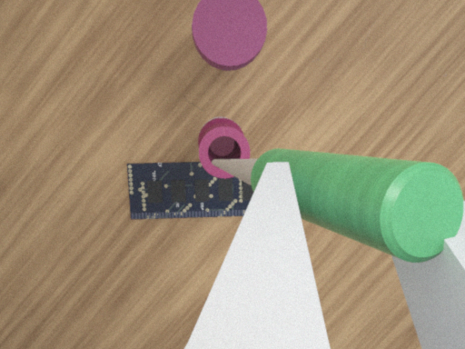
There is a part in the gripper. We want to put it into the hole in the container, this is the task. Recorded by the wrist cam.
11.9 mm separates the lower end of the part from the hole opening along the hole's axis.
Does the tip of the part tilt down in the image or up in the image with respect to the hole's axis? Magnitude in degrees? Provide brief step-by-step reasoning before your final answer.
Tip at (214, 162)
50 mm back along its center line: (273, 176)
If it were straight, that would be at (214, 185)
The difference has a component of 7.4 px up in the image
At about 4.36 px/mm, that's 7.4 / 4.36 = 1.7 mm
Its back end leans asin(1.7 / 50) = 2° that way, so its tip points down in the image
Answer: 2° down

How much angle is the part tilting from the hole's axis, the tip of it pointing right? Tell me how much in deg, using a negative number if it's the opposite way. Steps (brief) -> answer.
Tip at (214, 162)
50 mm back along its center line: (273, 176)
If it were straight, that would be at (214, 185)
The difference has a component of 59.4 px right
At about 4.39 px/mm, that's 59.4 / 4.39 = 13.5 mm
Its back end leans asin(13.5 / 50) = 16° that way, so its tip points left
Answer: -16

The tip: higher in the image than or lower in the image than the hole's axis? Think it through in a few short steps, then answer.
Tip at (214, 162), hole at (224, 152)
Gap along the axis ≈ 11.9 mm
Pushed straight in, it lands at (214, 158)
Its miss has a component of 5.9 px down in the image
Scale that way ≈ 2.81 px/mm
Offset = 5.9 / 2.81 = 2.1 mm
Answer: Lower

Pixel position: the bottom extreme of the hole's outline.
(224, 169)

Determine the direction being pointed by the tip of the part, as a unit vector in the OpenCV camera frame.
[-0.32, -0.16, 0.93]

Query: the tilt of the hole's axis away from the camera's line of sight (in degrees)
5
